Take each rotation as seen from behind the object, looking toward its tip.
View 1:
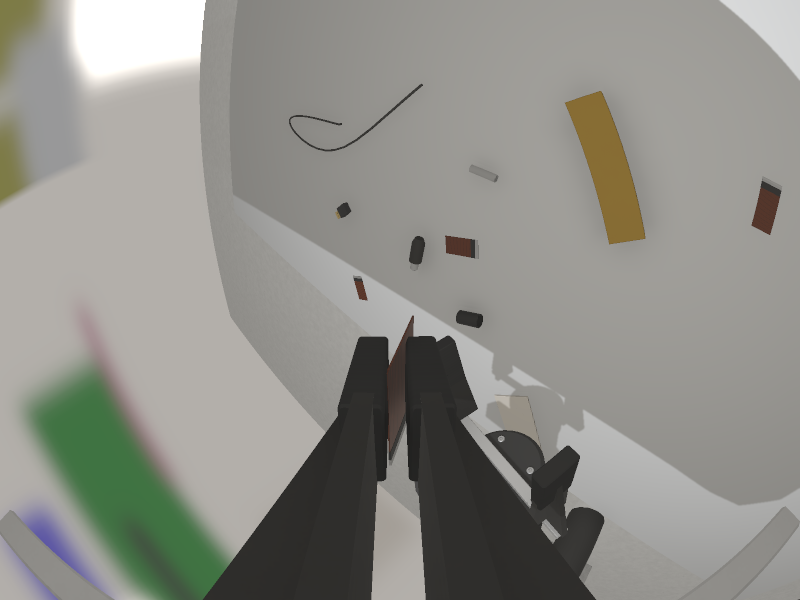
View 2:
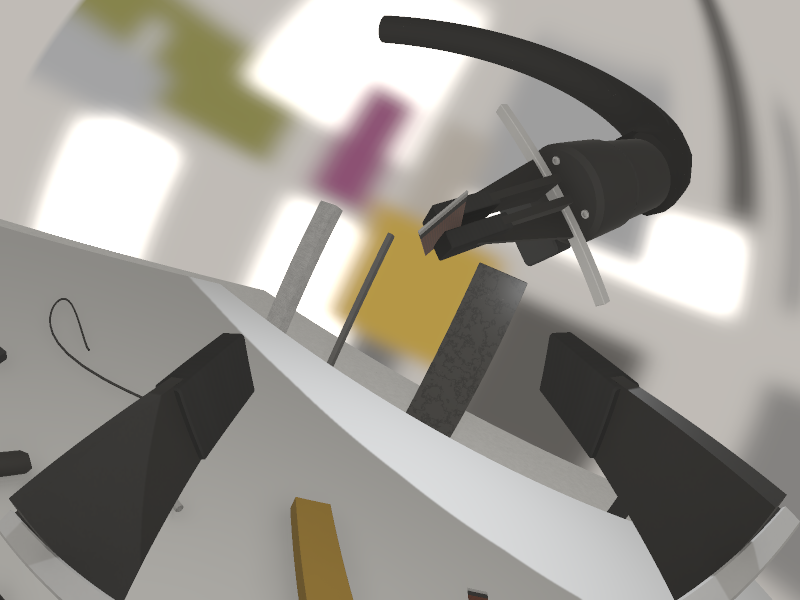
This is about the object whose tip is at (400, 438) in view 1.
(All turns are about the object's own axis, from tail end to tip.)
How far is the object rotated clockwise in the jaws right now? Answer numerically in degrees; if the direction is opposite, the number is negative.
17
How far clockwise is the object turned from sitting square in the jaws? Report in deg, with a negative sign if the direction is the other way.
17
